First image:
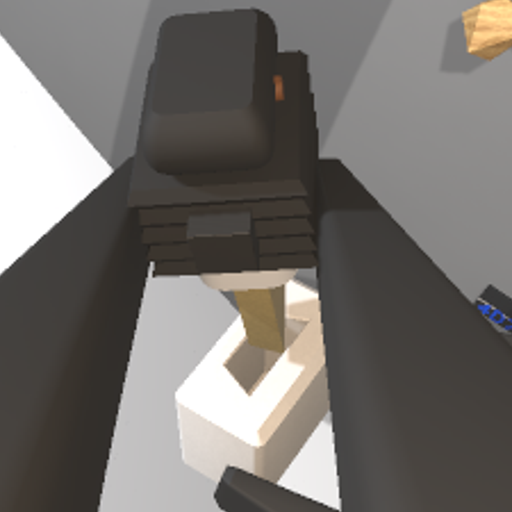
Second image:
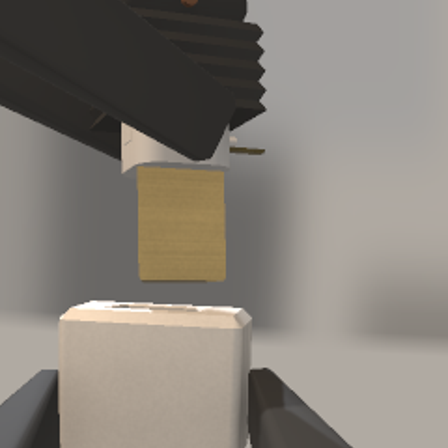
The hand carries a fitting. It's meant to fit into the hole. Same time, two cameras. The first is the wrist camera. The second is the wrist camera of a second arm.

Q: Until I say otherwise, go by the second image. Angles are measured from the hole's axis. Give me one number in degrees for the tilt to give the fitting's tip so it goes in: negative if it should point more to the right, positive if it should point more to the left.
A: +3°

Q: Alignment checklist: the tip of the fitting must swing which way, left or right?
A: left
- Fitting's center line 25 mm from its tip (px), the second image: (175, 154)
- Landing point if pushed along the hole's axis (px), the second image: (176, 307)

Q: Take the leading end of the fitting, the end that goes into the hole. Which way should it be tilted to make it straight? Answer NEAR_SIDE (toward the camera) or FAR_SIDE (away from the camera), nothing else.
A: FAR_SIDE

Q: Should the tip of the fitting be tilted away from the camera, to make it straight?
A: Yes
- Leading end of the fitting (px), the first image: (268, 315)
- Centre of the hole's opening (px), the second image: (158, 307)
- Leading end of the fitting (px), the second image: (177, 281)

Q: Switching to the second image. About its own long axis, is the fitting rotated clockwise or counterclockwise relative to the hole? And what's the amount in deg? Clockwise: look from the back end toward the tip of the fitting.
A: 32 degrees counterclockwise
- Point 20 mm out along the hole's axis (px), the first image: (264, 283)

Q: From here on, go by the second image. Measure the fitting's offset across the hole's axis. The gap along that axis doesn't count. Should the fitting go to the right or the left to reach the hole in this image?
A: The left

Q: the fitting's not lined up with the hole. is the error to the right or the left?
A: to the right
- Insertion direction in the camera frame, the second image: [-0.03, 1.00, 0.05]
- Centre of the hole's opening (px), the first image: (262, 347)
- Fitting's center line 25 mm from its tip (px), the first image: (246, 227)
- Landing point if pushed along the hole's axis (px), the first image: (267, 331)
